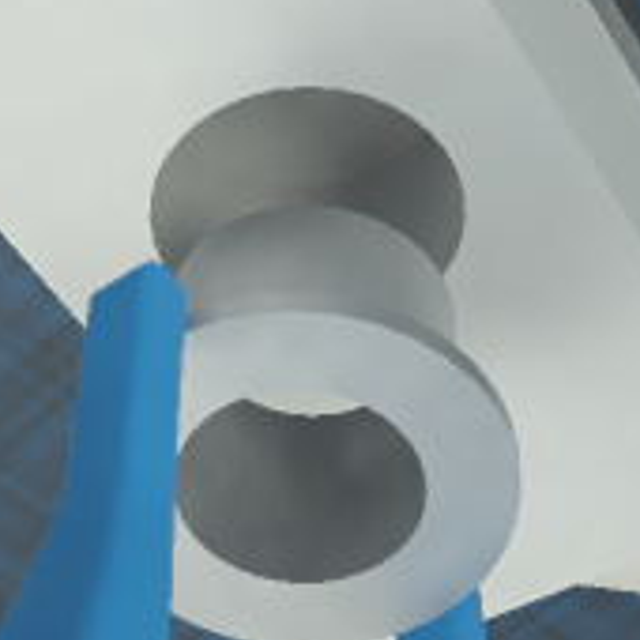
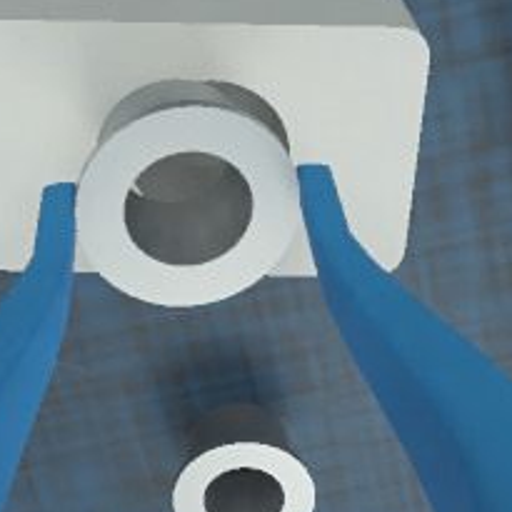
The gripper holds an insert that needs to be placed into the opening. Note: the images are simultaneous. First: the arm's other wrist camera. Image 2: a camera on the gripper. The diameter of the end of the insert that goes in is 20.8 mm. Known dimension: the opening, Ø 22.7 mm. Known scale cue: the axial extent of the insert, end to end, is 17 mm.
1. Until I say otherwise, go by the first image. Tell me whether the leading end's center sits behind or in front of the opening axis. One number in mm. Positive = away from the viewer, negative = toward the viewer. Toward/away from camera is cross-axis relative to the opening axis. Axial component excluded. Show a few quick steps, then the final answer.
The first image: leading end at (309, 326), opening at (307, 218)
The second image: leading end at (172, 149), opening at (208, 154)
Let g be the gap along the axis, d the offset away from the first image's camera, and s the offset to the right in the first image
s ≈ 0.0 mm
In the first image it looks 7.7 mm out along the axis: 0.61 g + 0.79 d = 7.7
In the second image it looks -1.3 mm out along the axis: 0.45 g - 0.56 d + 0.7 s = -1.3
Solving: g = 4.7 mm, d = 6.1 mm
=> +6.1
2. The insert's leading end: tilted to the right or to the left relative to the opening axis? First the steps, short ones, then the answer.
Leading end at (309, 326)
10 mm back along its center line: (303, 417)
If it were straight, that would be at (311, 425)
The difference has a component of 7.2 px to the left
At about 14.96 px/mm, that's 7.2 / 14.96 = 0.5 mm
Its rear end leans asin(0.5 / 10) = 3° that way, so its leading end points to the right
=> right
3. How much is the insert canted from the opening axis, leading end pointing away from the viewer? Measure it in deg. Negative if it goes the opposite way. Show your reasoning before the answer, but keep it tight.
If it were straight, the insert would be seen about 41° from end-on
It's seen about 37° from end-on
Its rear end leans 41 - 37 = 4° toward the viewer, so its leading end points away from the viewer
=> +4
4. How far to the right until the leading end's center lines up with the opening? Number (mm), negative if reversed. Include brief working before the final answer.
Leading end at (309, 326), opening at (307, 218)
Gap along the axis ≈ 4.8 mm
Pushed straight in, it lands at (308, 283)
Its miss has a component of 0.4 px to the right
Scale that way ≈ 13.79 px/mm
Offset = 0.4 / 13.79 = 0.0 mm
=> 0.0
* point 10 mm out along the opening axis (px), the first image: (308, 309)
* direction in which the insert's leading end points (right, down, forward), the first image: [0.06, -0.51, 0.86]
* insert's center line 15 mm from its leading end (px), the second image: (186, 201)
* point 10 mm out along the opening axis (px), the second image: (212, 187)
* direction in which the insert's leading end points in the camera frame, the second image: [-0.08, -0.42, 0.90]
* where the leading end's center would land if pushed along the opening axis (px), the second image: (171, 134)
